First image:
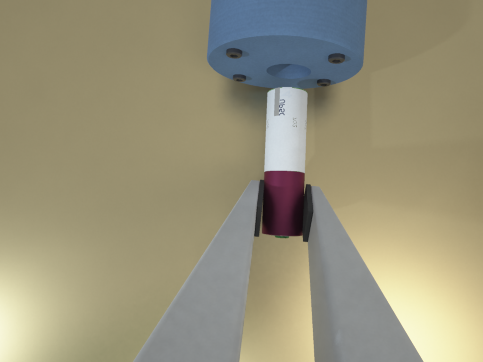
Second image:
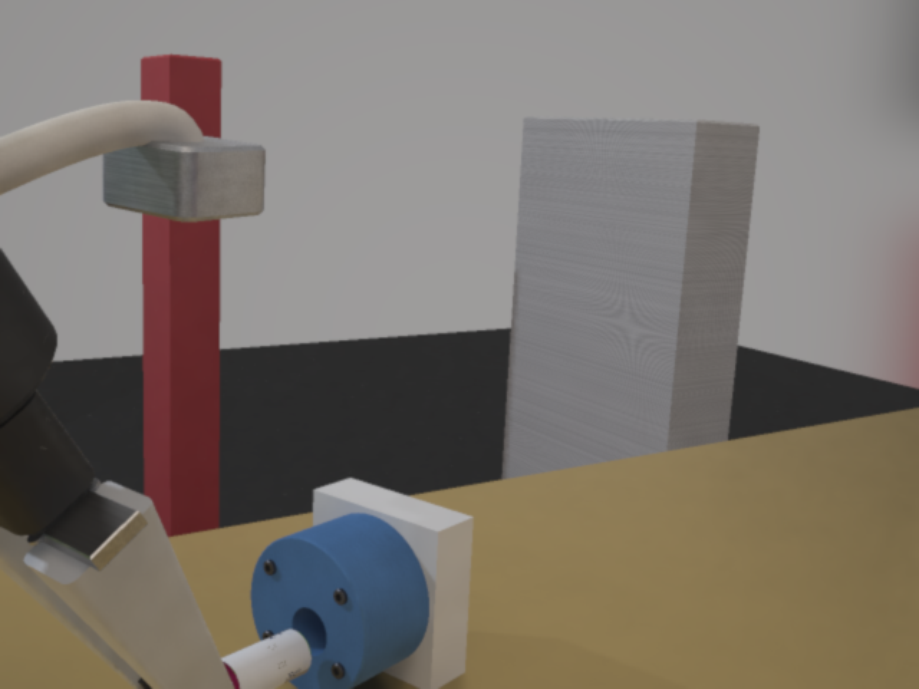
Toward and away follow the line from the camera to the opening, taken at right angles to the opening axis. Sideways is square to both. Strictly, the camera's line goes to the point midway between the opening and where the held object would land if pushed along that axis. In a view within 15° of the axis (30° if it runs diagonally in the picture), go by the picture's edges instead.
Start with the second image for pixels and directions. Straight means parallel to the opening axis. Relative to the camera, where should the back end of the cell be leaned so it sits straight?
Away from the camera

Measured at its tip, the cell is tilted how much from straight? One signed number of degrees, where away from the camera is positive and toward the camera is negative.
+3°

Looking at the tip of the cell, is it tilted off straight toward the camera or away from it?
Away

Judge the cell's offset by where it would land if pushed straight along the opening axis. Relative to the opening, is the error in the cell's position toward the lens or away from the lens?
Away from the lens

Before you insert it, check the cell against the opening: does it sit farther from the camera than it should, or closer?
Farther

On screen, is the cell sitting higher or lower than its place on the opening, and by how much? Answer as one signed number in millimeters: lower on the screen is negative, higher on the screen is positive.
-4.9 mm

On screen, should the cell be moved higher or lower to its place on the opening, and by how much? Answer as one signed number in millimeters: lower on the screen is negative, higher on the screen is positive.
+4.9 mm
